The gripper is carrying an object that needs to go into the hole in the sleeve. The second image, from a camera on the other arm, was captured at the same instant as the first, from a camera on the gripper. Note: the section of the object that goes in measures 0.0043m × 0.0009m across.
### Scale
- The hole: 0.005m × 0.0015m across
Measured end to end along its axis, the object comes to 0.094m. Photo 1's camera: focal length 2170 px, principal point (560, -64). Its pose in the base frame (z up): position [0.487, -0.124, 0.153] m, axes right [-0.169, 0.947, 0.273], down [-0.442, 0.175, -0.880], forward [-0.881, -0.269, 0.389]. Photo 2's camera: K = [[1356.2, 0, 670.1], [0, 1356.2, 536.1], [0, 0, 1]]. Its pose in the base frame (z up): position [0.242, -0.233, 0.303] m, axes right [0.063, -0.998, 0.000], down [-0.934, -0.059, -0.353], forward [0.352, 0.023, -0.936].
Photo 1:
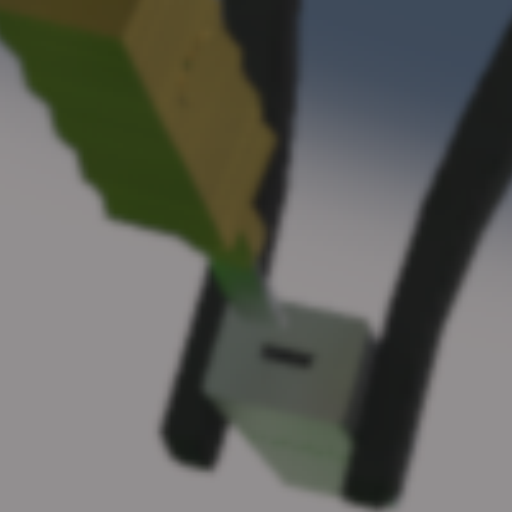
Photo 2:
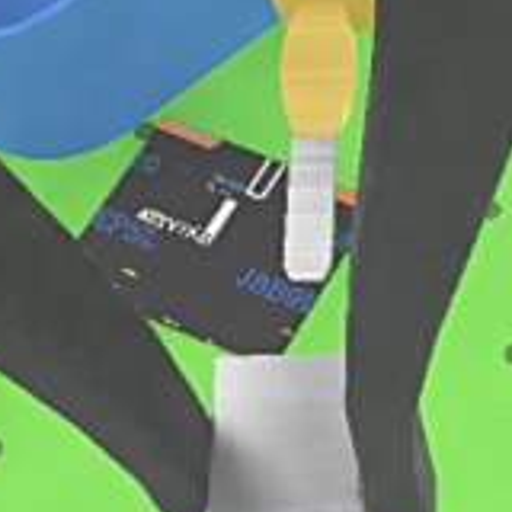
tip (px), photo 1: (266, 325)
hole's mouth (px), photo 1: (286, 356)
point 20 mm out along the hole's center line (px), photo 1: (247, 297)
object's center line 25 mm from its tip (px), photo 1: (207, 209)
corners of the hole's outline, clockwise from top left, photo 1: (263, 343), (314, 354), (310, 369), (258, 358)
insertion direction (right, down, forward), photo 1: [0.05, 0.42, 0.91]
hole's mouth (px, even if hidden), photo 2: (302, 380)
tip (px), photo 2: (307, 280)
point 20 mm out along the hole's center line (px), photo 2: (309, 198)
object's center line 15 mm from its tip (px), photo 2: (315, 140)
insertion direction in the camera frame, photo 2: [0.06, 0.94, -0.35]
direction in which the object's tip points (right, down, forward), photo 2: [0.01, 0.97, -0.26]
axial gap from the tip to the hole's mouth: 10.7 mm
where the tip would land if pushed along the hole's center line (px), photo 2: (303, 380)
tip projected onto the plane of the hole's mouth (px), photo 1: (286, 355)

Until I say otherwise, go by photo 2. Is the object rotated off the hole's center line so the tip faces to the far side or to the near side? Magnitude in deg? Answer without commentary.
6° to the far side

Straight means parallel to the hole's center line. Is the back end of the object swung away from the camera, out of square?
No

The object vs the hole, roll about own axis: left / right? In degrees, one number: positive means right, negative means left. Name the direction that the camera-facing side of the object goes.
-4

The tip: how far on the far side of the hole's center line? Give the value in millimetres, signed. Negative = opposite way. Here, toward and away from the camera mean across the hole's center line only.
-0.1

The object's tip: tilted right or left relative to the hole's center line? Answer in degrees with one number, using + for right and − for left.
-1
